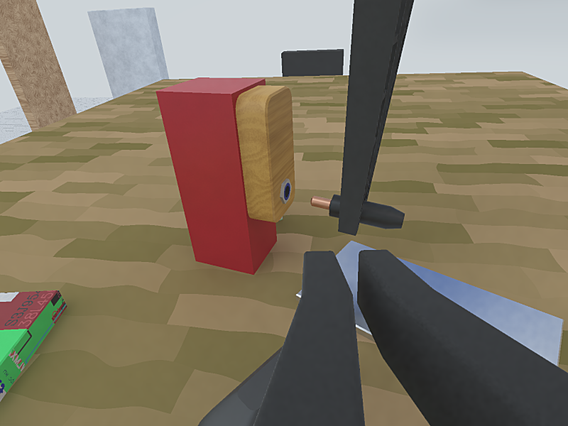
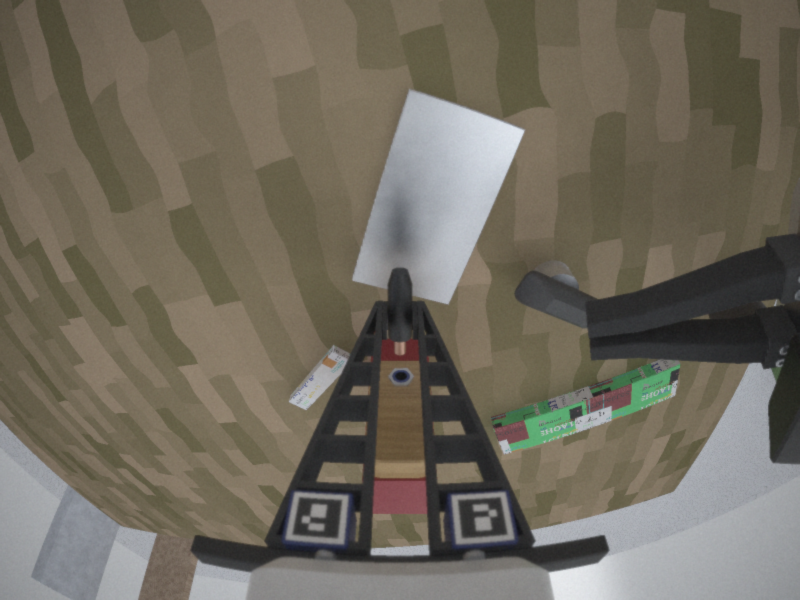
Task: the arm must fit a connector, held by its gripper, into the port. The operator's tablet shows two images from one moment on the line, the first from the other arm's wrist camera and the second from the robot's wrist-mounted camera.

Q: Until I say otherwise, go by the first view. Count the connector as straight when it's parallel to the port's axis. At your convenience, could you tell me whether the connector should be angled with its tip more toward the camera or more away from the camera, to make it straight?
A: Away
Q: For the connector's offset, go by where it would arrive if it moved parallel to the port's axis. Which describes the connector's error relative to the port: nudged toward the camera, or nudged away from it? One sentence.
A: It's nudged away from the camera.
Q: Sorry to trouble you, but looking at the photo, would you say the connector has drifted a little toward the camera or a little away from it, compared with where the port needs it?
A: away
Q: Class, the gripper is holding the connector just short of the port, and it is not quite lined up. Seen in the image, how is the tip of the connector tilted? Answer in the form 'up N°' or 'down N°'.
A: up 4°
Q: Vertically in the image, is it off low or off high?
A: Low
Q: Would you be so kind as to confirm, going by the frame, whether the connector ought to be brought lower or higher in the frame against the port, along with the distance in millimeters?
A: Higher, 3 mm
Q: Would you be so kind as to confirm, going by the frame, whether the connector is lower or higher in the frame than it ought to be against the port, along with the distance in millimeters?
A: Lower, 3 mm
